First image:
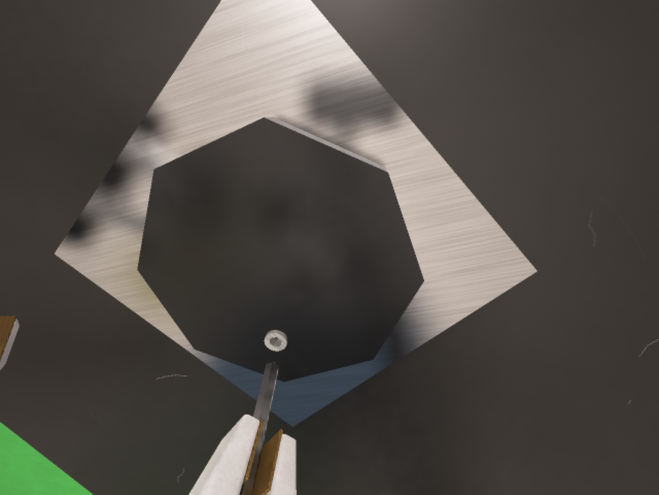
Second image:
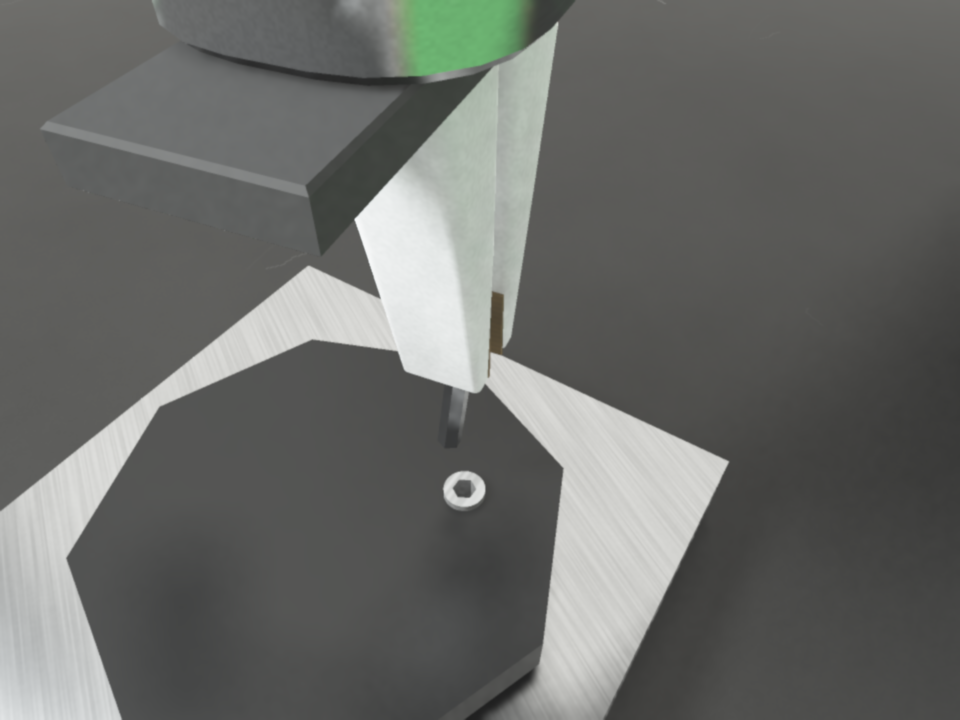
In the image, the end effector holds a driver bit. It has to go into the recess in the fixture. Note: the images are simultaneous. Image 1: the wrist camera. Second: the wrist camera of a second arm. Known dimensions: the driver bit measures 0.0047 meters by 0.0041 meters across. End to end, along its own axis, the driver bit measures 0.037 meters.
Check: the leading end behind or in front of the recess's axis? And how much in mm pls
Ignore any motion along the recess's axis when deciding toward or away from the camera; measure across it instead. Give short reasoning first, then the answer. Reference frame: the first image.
The first image: leading end at (272, 366), recess at (275, 342)
The second image: leading end at (449, 441), recess at (464, 488)
Let g be the gap along the axis, d the offset away from the first image's camera, and s the offset to the right in the first image
s ≈ 1.6 mm
In the first image it looks 7.4 mm out along the axis: 0.69 g + 0.72 d - 0.01 s = 7.4
In the second image it looks -3.0 mm across the axis (right is positive): 0.99 d + 0.11 s = -3.0
Solving: g = 14.1 mm, d = -3.2 mm
=> In front, 3.2 mm
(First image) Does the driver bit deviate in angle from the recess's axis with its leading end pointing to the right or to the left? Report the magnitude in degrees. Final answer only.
Left, 4 degrees
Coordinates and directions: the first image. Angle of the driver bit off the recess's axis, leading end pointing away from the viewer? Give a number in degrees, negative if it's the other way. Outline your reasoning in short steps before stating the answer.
Leading end at (272, 366)
30 mm back along its center line: (249, 469)
If it were straight, that would be at (243, 460)
The difference has a component of 7.5 px away from the viewer
At about 2.44 px/mm, that's 7.5 / 2.44 = 3.1 mm
Its tail end leans asin(3.1 / 30) = 6° that way, so its leading end points toward the viewer
=> -6
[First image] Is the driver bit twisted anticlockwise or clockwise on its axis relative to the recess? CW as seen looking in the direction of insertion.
Anticlockwise
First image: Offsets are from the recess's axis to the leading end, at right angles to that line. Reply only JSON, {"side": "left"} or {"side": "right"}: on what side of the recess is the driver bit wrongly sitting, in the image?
{"side": "right"}
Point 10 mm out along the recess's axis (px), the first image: (268, 362)
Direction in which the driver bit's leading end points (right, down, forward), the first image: [0.04, -0.50, 0.86]
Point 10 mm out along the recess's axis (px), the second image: (464, 461)
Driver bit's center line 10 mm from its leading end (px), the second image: (454, 406)
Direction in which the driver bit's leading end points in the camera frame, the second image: [-0.12, 0.72, 0.68]
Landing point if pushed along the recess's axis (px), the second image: (450, 480)
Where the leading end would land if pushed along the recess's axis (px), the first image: (281, 337)
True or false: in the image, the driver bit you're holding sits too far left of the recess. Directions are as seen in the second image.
True
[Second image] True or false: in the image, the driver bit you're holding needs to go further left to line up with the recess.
False
